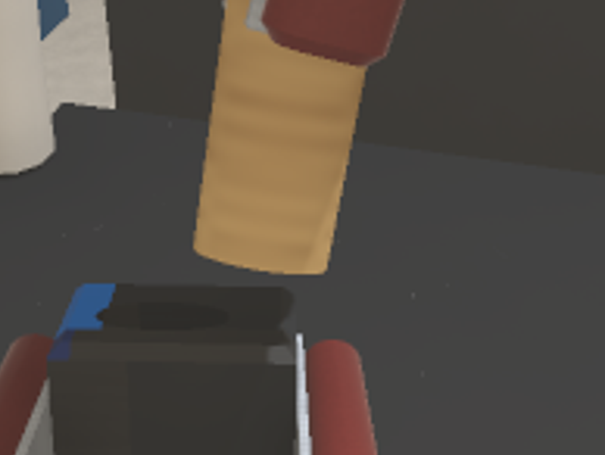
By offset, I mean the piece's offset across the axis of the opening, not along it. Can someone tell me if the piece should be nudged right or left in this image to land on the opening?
It should be nudged left.
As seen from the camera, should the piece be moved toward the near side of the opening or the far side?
far
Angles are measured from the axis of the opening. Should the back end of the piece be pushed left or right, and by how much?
Left, 8°
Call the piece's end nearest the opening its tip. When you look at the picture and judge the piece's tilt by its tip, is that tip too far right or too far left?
The tip is too far left.
